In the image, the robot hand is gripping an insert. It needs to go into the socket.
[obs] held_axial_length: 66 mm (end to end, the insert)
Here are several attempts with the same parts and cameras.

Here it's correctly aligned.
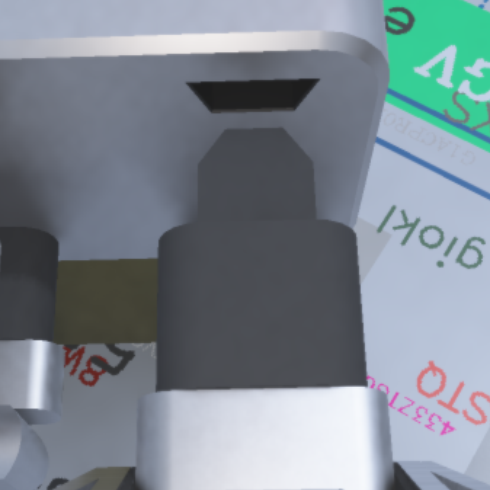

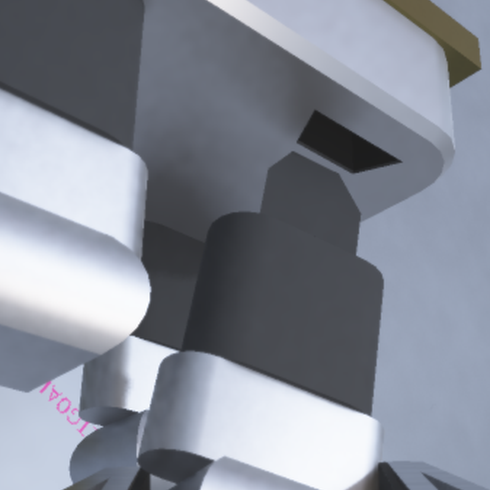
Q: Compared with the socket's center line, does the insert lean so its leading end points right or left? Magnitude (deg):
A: 7° right
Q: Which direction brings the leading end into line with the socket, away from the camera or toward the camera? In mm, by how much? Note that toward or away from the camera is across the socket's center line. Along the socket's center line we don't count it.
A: 0 mm
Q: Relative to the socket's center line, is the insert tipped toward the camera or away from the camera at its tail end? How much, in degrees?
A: 8° toward
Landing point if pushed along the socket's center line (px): [311, 150]

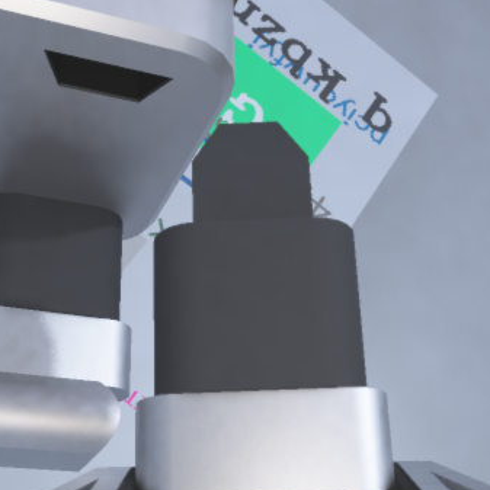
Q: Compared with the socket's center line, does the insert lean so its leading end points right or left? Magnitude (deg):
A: 1° left
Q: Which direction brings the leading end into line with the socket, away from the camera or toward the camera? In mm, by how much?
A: 5 mm away
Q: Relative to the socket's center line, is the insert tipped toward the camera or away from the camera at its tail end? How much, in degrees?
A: 2° away
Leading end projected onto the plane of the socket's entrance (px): [246, 64]

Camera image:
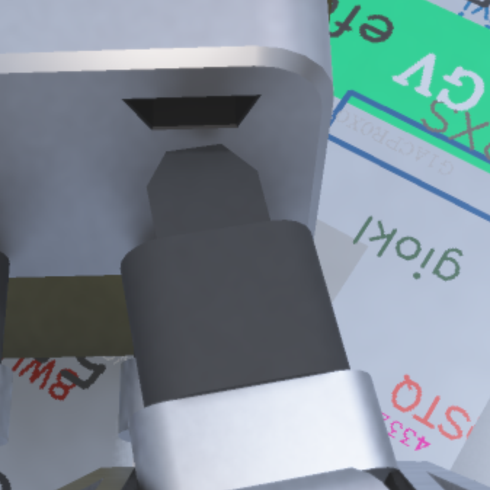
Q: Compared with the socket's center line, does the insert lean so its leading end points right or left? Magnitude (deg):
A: 11° left
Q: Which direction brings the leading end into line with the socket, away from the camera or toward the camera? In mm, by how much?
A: 7 mm toward
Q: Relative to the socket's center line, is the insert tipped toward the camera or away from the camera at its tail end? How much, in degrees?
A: 5° toward
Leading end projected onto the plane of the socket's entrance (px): [193, 139]

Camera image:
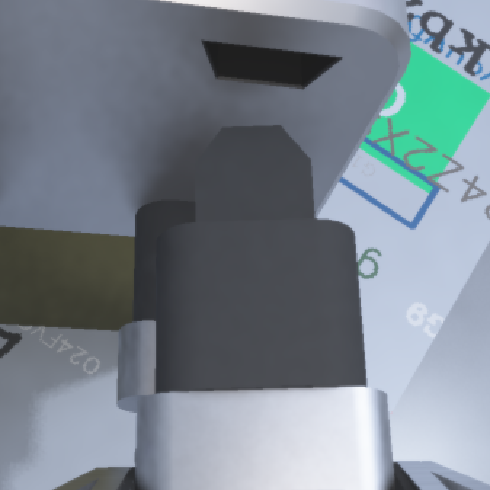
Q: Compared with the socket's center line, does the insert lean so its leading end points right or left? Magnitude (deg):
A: 0°
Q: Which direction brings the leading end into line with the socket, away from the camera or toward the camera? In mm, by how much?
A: 8 mm toward
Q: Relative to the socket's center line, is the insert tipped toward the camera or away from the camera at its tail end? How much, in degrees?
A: 1° away
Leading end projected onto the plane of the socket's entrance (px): [250, 105]

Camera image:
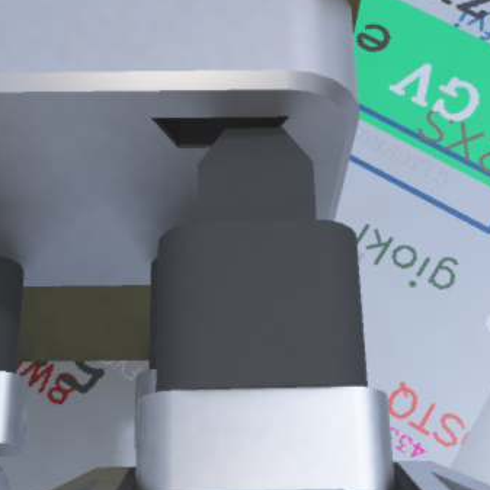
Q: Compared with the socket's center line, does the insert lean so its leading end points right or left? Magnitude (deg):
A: 0°
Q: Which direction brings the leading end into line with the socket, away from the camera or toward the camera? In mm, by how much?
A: 0 mm
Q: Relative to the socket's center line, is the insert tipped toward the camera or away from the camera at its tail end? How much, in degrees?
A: 0°
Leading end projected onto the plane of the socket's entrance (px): [254, 132]

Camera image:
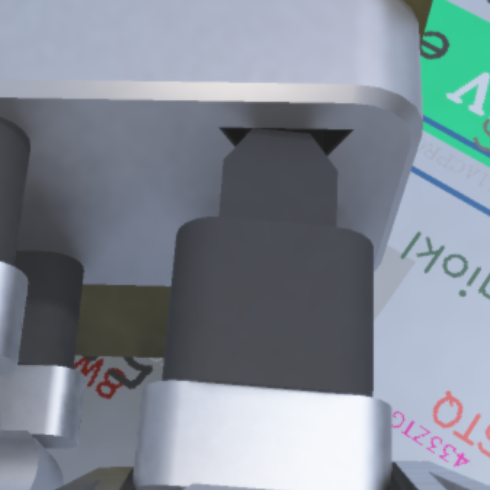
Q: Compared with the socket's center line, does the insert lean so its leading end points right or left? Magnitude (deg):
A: 1° right
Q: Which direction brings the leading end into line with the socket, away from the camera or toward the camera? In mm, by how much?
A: 2 mm away
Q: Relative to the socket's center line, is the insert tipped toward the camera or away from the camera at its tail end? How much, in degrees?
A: 1° toward
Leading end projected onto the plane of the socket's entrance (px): [280, 134]

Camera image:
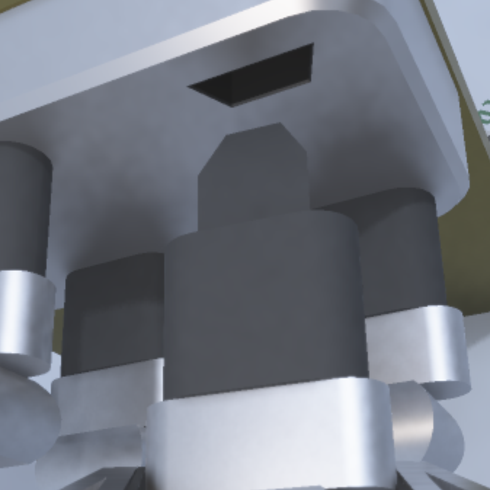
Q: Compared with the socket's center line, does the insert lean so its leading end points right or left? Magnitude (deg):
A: 0°
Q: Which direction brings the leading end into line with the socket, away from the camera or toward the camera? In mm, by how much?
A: 5 mm toward
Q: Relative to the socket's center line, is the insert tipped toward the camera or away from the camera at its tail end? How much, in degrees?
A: 0°
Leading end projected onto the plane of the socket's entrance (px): [255, 102]
